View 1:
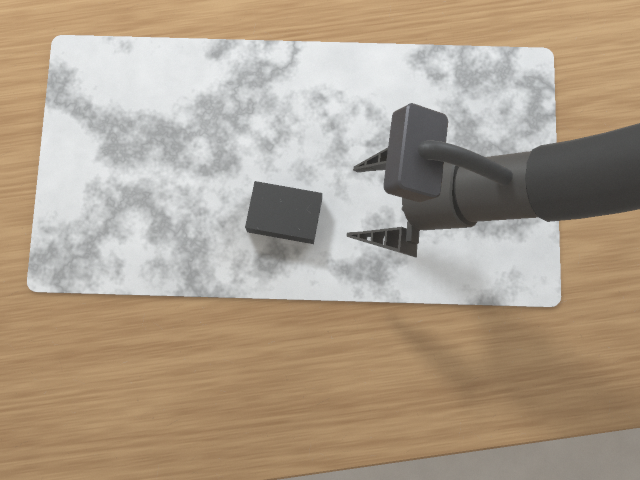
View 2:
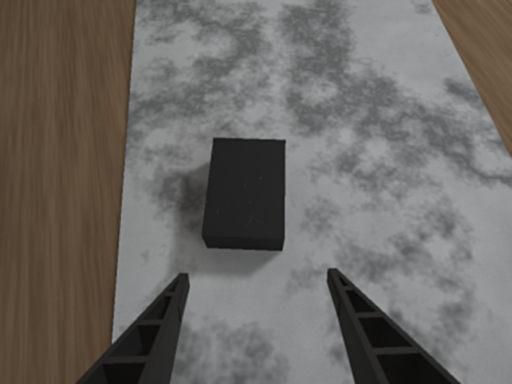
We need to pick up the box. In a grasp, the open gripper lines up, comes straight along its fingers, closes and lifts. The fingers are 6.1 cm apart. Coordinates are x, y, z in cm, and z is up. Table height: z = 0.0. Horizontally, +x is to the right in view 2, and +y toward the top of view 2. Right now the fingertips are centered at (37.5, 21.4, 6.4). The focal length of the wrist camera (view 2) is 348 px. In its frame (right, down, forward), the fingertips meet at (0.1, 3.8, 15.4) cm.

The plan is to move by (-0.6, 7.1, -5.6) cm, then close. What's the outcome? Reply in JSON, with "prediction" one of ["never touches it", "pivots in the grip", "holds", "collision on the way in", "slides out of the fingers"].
{"prediction": "holds"}
